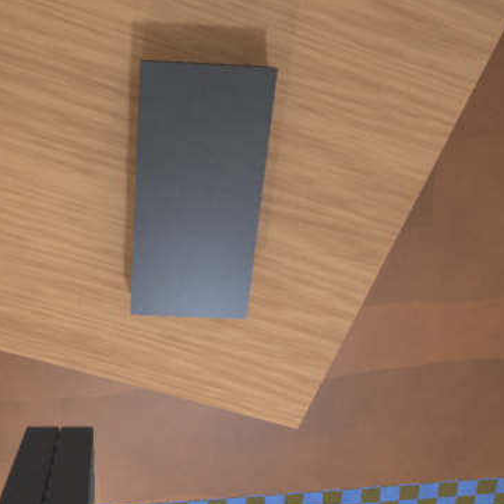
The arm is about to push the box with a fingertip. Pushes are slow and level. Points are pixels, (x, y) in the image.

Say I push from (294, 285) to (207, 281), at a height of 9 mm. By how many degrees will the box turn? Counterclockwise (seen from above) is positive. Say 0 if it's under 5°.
-17
